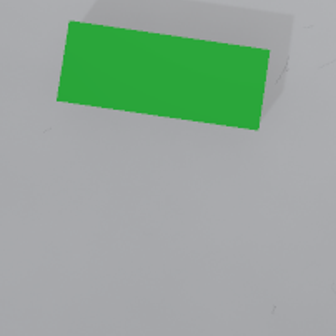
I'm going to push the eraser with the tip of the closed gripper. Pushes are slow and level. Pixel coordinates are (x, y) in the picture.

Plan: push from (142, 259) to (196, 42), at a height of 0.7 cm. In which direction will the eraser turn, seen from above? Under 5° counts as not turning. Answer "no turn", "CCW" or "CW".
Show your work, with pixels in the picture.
In the picture, it goes mostly up.
The center of mass is at (165, 75).
The push's line passes right of the center of mass.
Pushing up, right of the center of mass, turns it counterclockwise.
Answer: CCW
